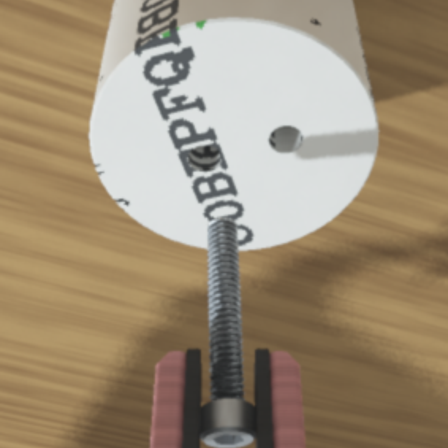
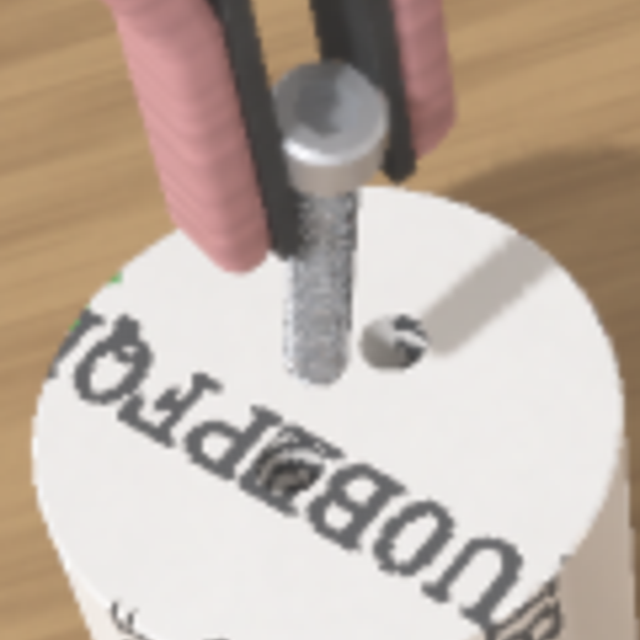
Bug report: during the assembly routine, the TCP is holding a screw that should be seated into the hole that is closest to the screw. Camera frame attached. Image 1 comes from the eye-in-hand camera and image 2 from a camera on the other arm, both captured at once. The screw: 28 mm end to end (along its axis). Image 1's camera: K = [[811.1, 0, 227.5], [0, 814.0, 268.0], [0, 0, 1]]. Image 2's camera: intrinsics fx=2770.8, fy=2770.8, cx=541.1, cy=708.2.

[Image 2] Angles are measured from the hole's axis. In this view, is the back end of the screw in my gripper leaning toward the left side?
No

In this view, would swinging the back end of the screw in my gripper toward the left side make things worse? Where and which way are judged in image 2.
No

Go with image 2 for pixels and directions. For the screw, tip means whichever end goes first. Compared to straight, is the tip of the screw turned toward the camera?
No

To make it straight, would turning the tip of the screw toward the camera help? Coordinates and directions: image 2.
Yes

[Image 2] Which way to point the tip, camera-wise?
Toward the camera.

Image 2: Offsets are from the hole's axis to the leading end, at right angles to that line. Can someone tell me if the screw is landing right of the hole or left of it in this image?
It's landing right of it.

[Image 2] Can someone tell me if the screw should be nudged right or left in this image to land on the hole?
It should be nudged left.
